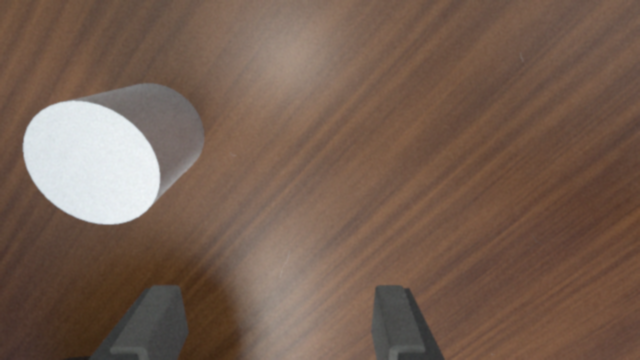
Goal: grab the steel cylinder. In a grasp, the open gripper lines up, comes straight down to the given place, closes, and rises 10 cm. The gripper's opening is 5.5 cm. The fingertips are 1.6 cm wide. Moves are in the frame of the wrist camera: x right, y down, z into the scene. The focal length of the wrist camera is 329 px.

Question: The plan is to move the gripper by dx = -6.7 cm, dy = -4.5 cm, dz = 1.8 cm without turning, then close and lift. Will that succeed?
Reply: Yes.

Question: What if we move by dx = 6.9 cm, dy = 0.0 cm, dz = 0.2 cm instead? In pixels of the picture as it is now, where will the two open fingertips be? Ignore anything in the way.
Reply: (420, 307) and (602, 307)

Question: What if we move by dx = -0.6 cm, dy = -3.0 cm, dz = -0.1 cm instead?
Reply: (163, 207) and (353, 207)

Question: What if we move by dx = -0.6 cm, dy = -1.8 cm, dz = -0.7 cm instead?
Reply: (152, 253) and (354, 253)

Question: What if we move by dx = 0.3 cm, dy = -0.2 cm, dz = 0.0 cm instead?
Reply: (194, 302) and (381, 302)
